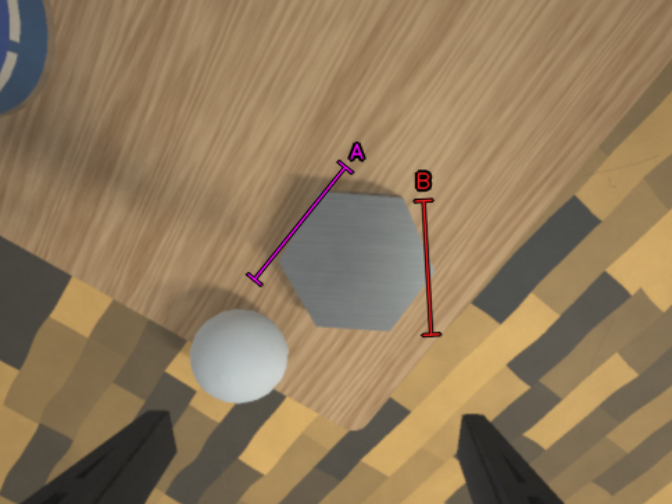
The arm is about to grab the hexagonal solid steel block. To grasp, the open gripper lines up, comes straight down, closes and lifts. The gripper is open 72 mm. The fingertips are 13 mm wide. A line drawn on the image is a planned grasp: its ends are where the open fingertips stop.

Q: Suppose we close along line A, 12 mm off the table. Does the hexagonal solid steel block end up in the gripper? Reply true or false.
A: false
